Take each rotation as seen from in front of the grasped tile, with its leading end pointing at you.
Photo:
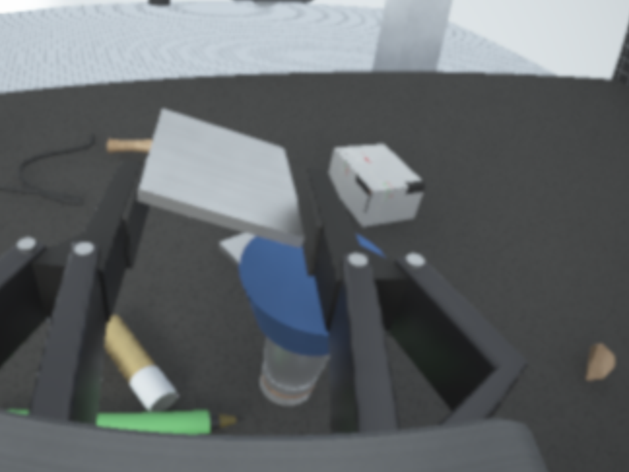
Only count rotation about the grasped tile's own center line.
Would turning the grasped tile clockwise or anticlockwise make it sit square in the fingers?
clockwise
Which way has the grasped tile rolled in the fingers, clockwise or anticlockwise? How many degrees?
anticlockwise, 18 deg
